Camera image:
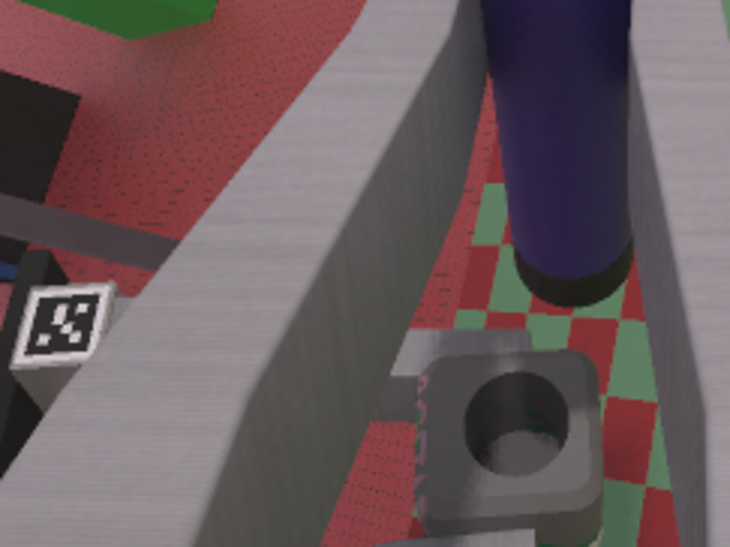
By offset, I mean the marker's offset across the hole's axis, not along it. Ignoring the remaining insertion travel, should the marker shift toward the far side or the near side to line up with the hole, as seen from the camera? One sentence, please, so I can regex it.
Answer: It should shift toward the far side.
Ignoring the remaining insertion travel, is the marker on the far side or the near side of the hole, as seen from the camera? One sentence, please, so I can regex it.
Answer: It is on the near side.
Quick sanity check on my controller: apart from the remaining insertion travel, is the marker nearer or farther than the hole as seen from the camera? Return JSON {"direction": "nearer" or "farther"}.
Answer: {"direction": "nearer"}
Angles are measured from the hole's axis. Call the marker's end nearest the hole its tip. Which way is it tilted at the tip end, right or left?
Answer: right
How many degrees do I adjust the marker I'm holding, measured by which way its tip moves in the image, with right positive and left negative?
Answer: -2°
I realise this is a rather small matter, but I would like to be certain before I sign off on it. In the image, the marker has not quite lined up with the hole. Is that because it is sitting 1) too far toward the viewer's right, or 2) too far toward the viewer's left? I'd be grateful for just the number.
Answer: 1
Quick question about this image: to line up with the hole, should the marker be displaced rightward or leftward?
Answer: It should be displaced leftward.
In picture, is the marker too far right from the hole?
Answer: Yes
